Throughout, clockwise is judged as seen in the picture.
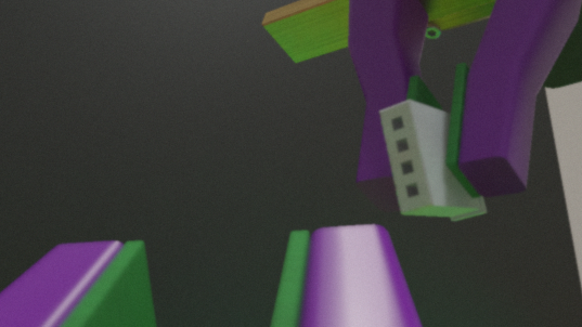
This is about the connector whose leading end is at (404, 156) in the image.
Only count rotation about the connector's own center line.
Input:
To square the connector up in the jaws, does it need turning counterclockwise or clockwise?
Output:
Clockwise

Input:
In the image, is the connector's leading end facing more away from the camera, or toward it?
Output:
Toward
